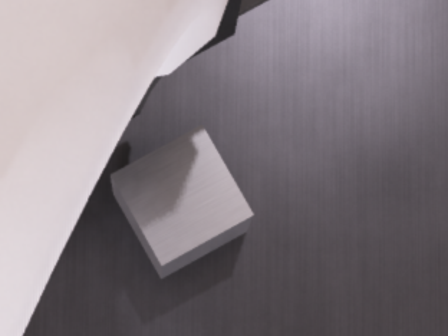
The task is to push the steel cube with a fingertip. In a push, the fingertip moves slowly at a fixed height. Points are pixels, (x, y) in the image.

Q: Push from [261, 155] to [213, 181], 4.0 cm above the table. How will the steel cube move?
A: It slides along with almost no turn.
